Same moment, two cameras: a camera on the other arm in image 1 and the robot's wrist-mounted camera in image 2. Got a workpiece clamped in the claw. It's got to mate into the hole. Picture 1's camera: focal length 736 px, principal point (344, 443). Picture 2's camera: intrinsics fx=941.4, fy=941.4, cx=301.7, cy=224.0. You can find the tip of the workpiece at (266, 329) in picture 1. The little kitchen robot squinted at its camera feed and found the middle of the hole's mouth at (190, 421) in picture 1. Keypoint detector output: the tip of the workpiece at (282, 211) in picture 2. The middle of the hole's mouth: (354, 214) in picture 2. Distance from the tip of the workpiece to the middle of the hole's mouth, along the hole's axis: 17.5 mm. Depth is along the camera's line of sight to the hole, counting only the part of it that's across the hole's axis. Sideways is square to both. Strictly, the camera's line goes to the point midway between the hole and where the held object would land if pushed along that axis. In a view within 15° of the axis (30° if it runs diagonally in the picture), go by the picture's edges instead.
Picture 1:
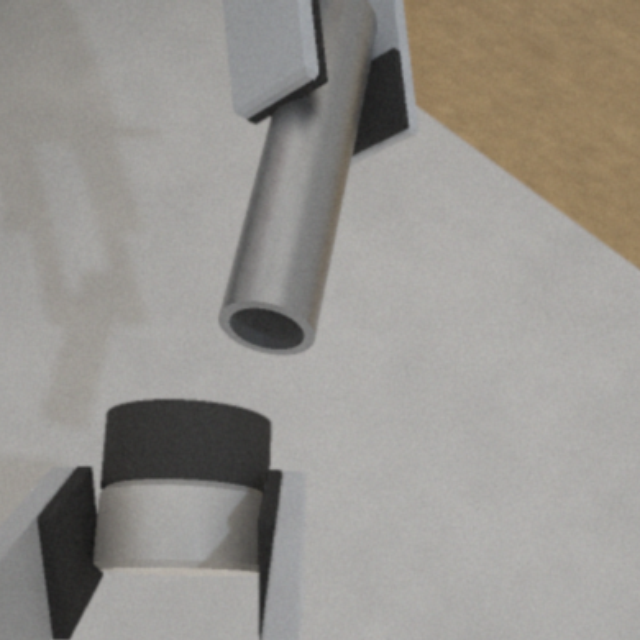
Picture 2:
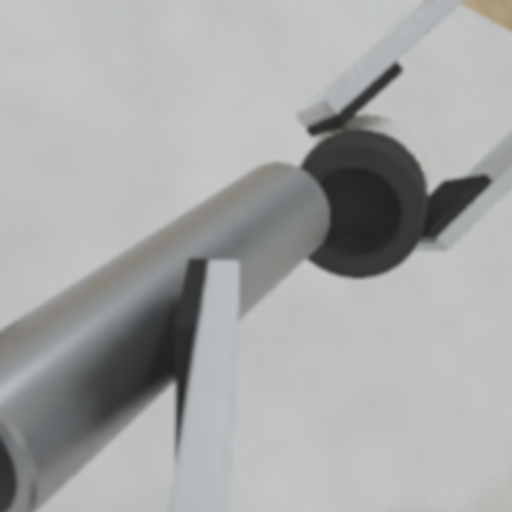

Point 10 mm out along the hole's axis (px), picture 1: (194, 362)
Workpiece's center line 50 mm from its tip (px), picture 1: (316, 115)
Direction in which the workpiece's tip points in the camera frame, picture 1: [-0.16, 0.91, -0.39]
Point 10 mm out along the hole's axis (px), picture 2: (347, 233)
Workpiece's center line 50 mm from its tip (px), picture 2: (116, 339)
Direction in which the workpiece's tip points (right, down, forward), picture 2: [0.38, -0.32, 0.87]
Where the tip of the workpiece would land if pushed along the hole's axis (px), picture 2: (299, 178)
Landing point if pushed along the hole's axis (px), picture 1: (263, 428)

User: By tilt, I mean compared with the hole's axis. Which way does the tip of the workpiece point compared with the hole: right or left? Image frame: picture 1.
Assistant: Left

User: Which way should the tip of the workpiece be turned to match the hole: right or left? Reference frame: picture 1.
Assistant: Right

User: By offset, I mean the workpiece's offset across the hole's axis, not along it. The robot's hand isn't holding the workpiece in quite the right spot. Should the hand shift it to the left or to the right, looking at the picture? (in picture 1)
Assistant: It should shift it to the left.

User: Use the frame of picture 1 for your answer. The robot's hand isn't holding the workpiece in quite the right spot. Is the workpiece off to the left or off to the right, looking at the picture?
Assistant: It's off to the right.

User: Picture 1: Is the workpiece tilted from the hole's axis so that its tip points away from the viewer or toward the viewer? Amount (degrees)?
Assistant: Toward, 9 degrees

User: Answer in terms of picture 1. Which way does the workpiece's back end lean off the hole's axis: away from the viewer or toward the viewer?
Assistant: Away

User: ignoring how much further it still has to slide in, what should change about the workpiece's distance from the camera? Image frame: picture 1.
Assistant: make it closer

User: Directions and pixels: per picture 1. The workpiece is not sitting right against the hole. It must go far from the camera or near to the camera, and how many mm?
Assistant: Near to the camera, by 2.3 mm.
